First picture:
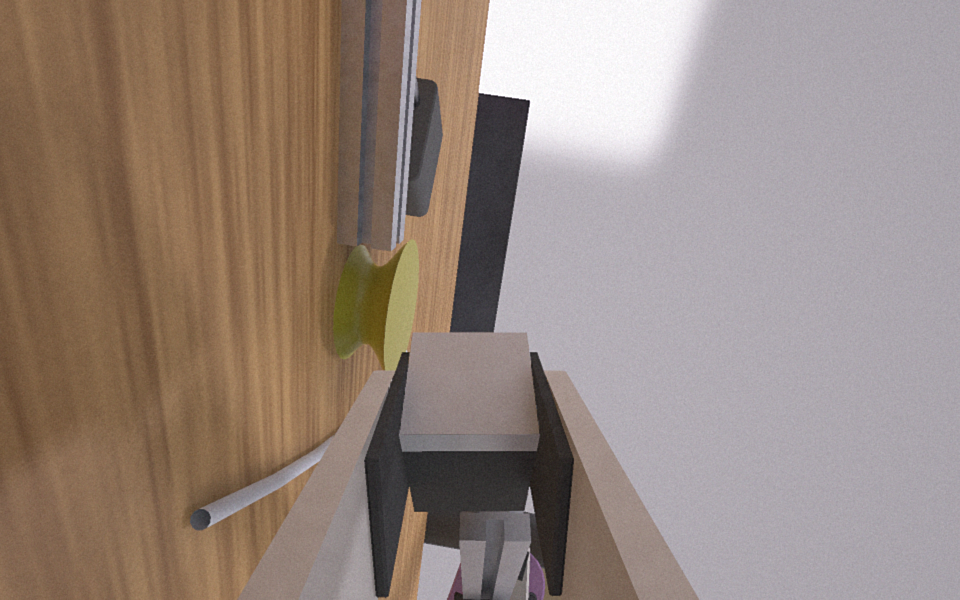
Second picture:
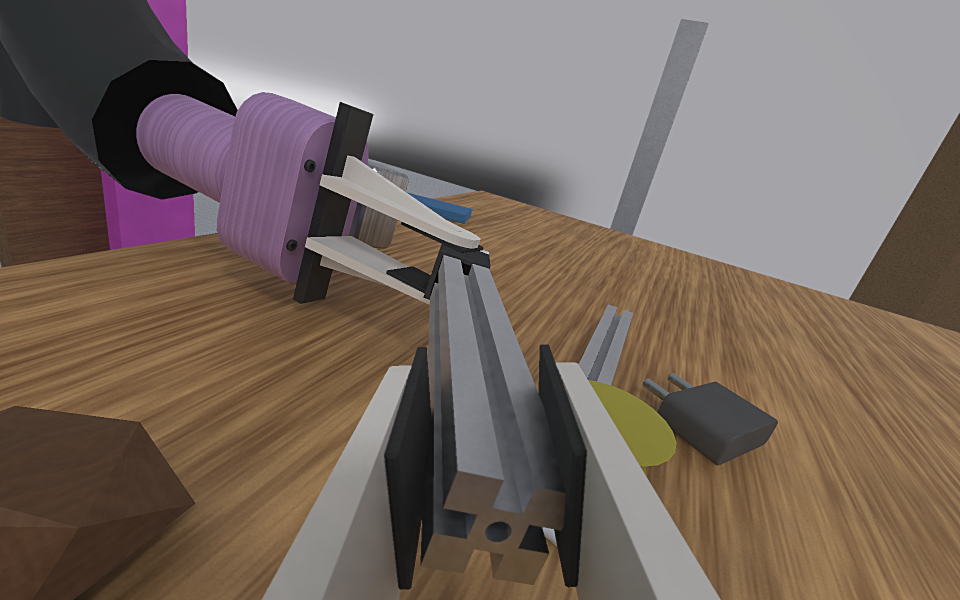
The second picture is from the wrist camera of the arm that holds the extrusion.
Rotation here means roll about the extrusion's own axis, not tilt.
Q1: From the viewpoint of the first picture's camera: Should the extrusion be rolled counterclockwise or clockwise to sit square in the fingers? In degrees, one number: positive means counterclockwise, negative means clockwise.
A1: -20
